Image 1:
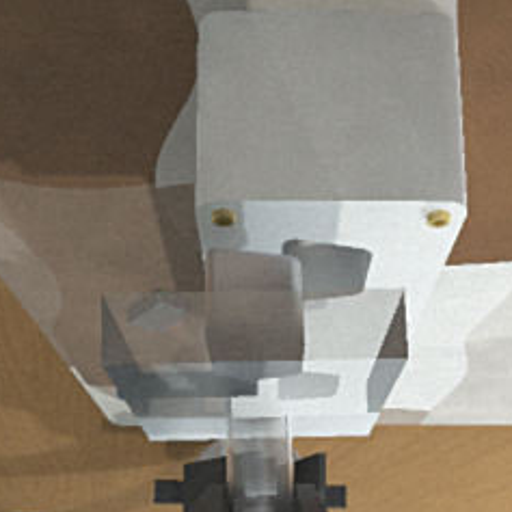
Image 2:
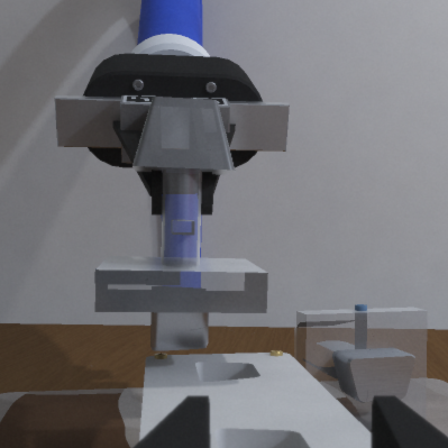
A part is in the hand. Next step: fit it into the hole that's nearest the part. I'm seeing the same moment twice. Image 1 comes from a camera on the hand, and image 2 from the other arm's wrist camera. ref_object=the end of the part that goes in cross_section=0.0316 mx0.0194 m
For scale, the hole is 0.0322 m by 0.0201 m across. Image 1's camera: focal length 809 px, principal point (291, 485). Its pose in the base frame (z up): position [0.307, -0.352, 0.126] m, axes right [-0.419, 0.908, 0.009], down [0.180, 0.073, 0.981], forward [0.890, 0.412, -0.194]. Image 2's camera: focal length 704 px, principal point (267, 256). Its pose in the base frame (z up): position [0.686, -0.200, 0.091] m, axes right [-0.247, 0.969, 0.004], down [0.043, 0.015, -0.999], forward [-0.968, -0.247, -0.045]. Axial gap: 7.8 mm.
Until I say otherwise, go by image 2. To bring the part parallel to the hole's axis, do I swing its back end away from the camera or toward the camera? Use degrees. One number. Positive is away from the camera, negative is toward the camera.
+1.4
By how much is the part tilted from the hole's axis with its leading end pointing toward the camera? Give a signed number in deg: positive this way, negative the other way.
-1.4
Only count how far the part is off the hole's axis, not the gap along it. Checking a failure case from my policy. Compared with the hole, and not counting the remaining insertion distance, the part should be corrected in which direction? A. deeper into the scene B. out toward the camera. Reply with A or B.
B
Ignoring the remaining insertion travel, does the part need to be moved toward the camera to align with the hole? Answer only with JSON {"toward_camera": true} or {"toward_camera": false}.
{"toward_camera": true}
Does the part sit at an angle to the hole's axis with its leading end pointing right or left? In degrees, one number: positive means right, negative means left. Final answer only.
-1.5
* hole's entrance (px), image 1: (324, 273)
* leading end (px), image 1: (254, 279)
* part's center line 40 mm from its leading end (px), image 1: (259, 463)
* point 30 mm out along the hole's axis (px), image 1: (327, 398)
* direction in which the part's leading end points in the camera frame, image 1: [-0.03, -0.99, 0.17]
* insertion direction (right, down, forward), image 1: [-0.01, -0.98, 0.19]
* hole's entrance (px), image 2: (227, 370)
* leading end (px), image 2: (178, 342)
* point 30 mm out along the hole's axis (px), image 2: (227, 281)
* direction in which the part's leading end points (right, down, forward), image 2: [-0.03, 1.00, 0.07]
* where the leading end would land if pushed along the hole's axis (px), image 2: (178, 364)
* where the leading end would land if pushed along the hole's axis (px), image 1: (254, 245)
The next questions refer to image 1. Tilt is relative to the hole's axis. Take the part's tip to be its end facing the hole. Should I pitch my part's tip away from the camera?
Yes.
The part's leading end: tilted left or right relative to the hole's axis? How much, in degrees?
left, 1.3 degrees
